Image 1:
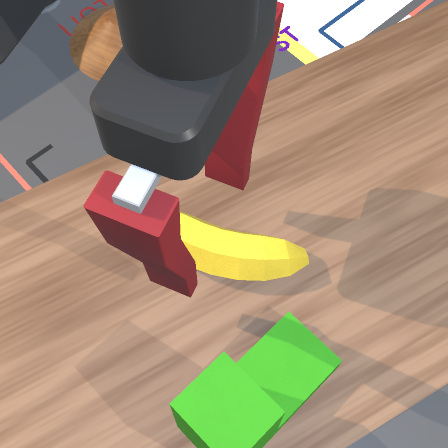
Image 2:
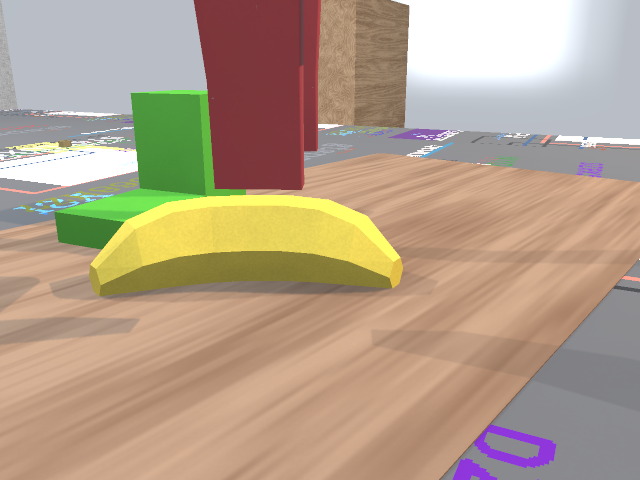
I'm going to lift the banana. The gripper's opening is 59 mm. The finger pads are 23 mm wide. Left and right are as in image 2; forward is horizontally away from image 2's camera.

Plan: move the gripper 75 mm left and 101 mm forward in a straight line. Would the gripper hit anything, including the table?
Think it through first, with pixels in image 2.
Path of the gripper's tip: [276, 164] to [138, 130]
Height above the table: 37 mm to 37 mm
After 40 mm, a finger hits the stepped plastic block at [211, 93].
Answer: Yes
